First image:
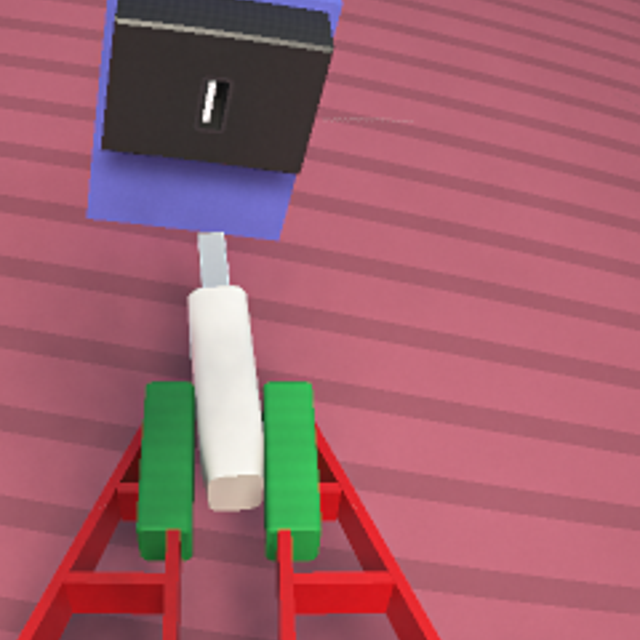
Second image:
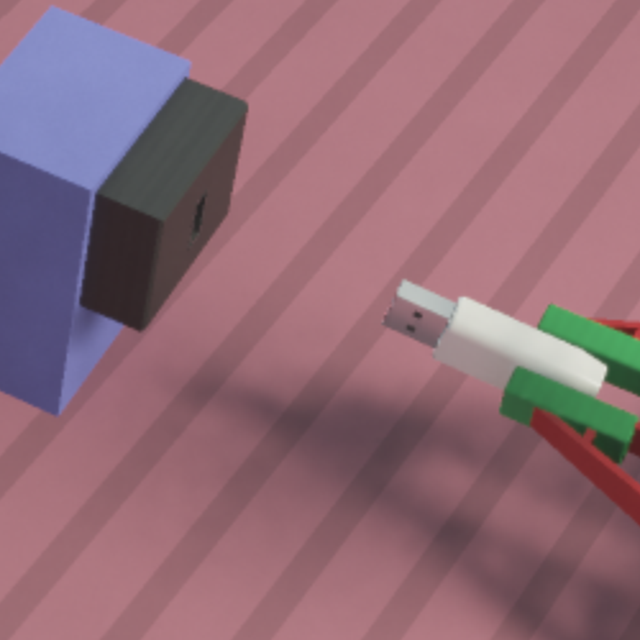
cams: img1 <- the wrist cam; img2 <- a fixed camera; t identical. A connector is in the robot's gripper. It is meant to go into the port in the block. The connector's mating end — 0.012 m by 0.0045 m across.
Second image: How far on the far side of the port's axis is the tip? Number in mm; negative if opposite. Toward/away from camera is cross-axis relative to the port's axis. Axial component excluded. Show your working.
The second image: tip at (392, 302), port at (197, 219)
The first image: tip at (210, 253), port at (213, 105)
Let g be the gap along the axis, d the offset away from the second image's camera, and s the offset downward in the second image
s ≈ 0.0 mm
In the second image it looks 43.6 mm out along the axis: 0.97 g + 0.23 d = 43.6
In the first image it looks 0.0 mm across the axis (right is positive): 0.61 d - 0.79 s = 0.0
Solving: g = 44.9 mm, d = 0.0 mm
Answer: 0.0

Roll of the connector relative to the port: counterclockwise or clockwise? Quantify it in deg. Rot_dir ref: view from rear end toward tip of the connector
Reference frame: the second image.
counterclockwise, 9 deg

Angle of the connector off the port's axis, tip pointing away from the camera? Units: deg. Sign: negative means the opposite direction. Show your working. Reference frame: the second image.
If it were straight, the connector would be seen about 81° from end-on
It's seen about 92° from end-on
Its rear end leans 92 - 81 = 11° away from the camera, so its tip points towards the camera
Answer: -11
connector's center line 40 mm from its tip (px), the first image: (232, 465)
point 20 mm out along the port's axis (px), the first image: (212, 164)
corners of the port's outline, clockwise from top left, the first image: (206, 79), (229, 82), (220, 130), (197, 127)
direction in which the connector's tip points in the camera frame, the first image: [-0.09, -0.87, 0.49]
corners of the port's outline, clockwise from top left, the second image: (206, 192), (198, 233), (189, 246), (196, 205)
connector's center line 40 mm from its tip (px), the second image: (572, 383)
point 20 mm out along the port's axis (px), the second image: (283, 256)
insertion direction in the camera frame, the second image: [-0.87, -0.36, 0.33]
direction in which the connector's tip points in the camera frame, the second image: [-0.90, -0.41, 0.15]
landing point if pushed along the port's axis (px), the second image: (197, 219)
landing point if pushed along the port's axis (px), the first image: (213, 105)
